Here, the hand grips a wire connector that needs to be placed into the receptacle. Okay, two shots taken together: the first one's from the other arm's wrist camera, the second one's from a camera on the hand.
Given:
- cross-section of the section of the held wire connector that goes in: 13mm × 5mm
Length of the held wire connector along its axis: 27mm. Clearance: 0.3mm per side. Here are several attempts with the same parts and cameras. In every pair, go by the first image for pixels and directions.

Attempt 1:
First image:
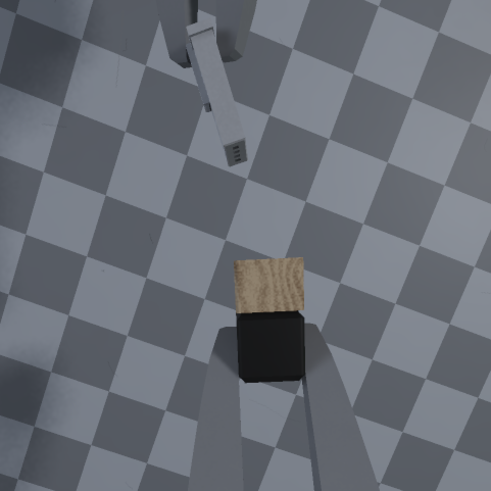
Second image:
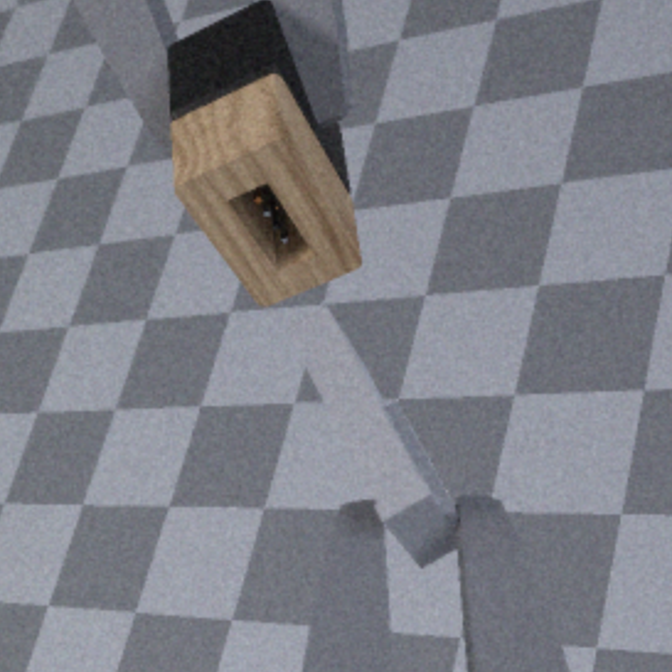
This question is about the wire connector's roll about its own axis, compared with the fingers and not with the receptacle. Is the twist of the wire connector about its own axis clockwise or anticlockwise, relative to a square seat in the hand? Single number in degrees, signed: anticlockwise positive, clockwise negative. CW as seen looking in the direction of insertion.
19

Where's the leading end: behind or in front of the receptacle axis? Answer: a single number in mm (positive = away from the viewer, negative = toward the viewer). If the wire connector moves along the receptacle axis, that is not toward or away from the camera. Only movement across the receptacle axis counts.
-2.7

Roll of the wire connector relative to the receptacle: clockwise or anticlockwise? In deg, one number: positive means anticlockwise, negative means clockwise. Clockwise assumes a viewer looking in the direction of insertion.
-3
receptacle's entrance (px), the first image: (265, 259)
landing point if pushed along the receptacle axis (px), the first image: (241, 260)

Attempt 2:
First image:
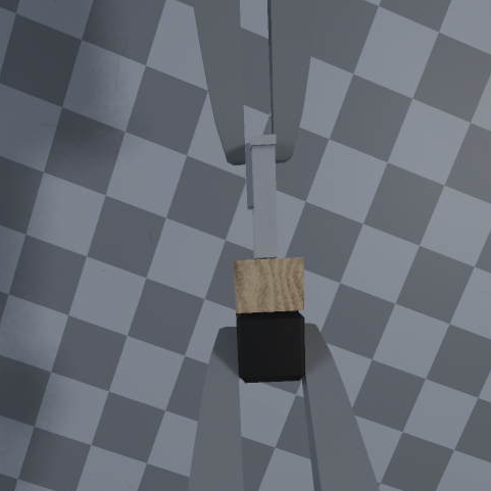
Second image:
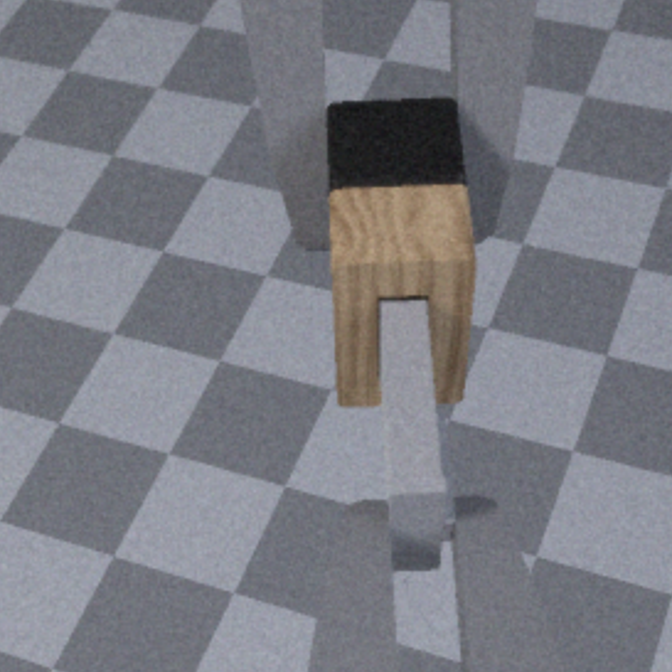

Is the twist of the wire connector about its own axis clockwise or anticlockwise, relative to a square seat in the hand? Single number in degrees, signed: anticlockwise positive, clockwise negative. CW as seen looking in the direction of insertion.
0

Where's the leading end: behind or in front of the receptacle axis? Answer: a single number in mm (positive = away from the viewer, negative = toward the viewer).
0.0

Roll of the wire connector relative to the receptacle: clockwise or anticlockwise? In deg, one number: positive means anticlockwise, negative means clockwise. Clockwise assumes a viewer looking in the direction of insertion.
0
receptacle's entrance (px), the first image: (265, 259)
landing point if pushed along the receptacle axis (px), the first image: (265, 259)
